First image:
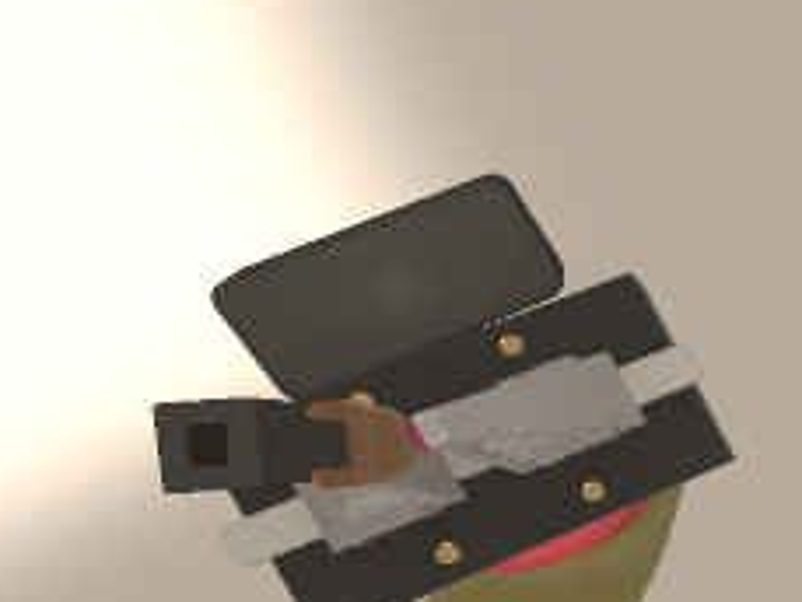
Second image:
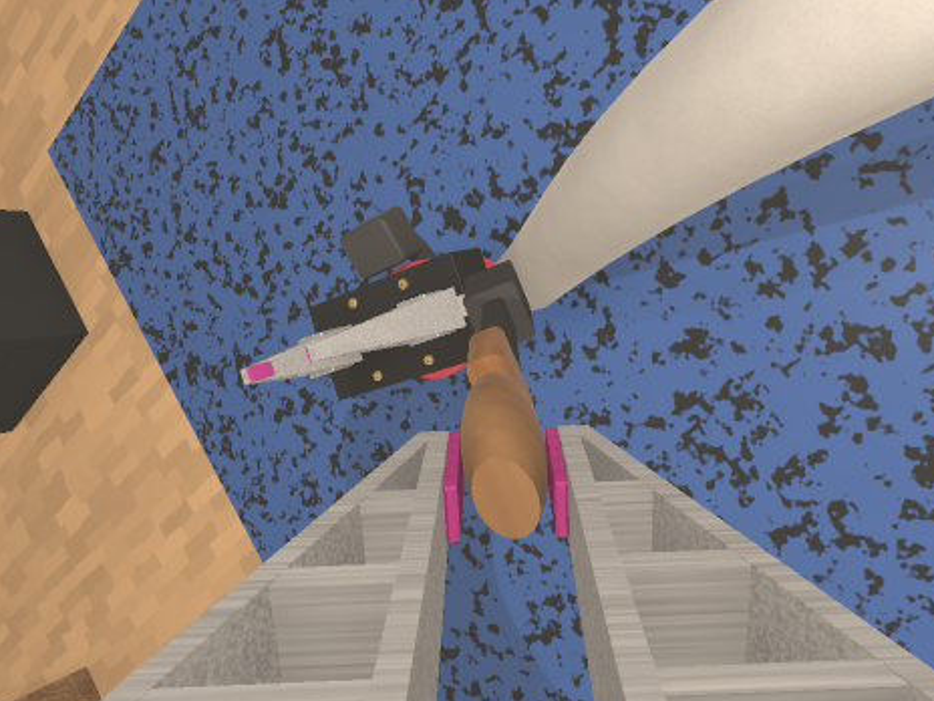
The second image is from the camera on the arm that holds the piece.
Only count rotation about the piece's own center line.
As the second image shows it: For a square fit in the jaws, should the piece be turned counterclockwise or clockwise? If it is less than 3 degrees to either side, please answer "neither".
clockwise
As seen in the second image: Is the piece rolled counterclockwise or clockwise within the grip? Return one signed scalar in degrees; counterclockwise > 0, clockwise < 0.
20.1
